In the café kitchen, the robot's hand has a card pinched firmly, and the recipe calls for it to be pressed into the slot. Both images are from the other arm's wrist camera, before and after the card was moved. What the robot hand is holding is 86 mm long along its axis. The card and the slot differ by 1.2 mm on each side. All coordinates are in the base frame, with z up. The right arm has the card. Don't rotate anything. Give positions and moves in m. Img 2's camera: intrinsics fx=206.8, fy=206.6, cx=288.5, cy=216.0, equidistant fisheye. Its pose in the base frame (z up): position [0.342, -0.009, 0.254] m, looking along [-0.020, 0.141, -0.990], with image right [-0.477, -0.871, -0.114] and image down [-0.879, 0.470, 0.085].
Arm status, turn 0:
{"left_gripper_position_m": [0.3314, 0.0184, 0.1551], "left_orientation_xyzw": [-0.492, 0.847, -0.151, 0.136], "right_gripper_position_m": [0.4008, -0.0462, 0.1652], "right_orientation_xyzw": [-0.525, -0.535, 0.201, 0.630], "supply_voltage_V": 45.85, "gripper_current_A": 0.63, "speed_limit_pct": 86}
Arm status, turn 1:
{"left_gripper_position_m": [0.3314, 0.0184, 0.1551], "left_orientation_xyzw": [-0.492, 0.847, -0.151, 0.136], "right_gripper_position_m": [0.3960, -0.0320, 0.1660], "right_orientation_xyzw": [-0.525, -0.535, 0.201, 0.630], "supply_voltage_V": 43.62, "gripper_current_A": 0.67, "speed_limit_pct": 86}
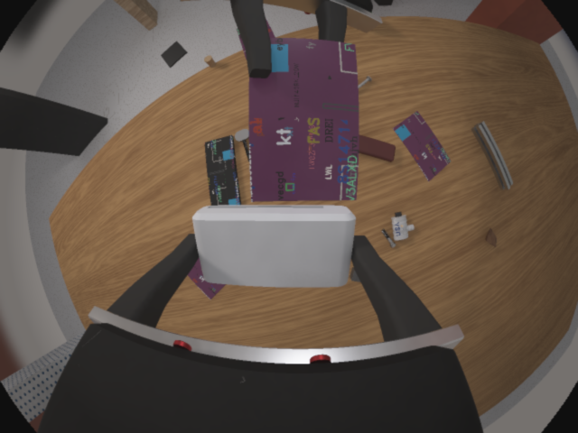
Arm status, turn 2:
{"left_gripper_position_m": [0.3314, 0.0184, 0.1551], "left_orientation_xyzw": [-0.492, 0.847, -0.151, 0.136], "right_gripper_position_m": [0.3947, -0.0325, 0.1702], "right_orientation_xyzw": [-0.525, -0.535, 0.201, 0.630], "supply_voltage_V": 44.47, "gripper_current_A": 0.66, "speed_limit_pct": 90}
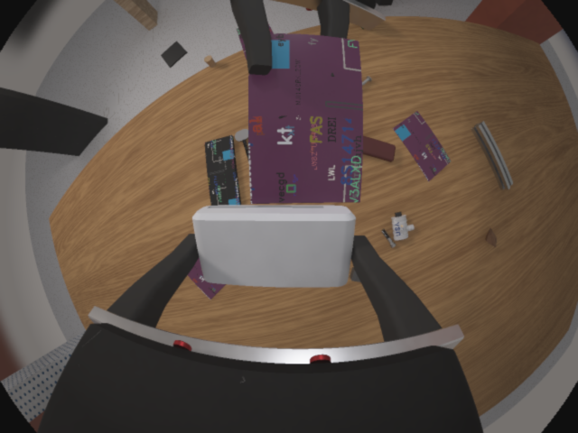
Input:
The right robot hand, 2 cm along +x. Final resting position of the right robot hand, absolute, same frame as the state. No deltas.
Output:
[0.4147, -0.0325, 0.1702]

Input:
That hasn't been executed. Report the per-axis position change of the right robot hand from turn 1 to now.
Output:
[-0.0013, -0.0005, 0.0042]
